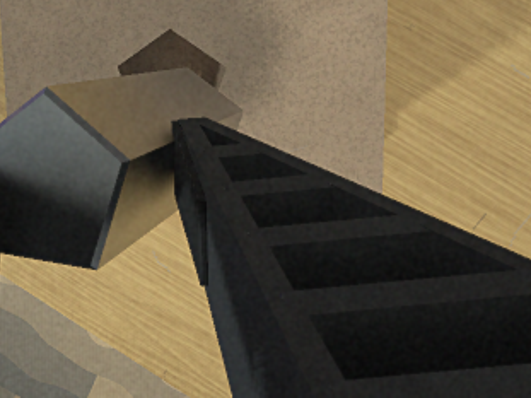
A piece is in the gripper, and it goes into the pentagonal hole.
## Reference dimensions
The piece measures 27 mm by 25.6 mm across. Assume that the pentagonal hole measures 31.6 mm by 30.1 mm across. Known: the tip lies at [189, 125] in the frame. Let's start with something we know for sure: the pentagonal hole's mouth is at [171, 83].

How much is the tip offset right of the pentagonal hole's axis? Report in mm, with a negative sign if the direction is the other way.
5.6
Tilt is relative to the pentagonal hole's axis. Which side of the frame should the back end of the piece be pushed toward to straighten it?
Right
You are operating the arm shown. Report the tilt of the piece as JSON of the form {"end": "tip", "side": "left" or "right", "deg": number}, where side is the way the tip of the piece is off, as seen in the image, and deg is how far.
{"end": "tip", "side": "right", "deg": 17}
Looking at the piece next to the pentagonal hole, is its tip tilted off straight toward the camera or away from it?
Its tip is tilted off away from the camera.
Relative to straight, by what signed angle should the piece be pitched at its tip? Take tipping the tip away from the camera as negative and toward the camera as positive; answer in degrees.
+12°
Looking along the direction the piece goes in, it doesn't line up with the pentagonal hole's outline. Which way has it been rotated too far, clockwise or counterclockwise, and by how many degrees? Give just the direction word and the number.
counterclockwise 2
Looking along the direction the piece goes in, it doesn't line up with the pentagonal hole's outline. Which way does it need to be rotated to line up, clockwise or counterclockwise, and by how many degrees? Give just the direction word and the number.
clockwise 2
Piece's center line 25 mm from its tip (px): [154, 138]
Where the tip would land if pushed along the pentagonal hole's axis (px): [190, 83]
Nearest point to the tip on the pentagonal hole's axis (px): [165, 124]
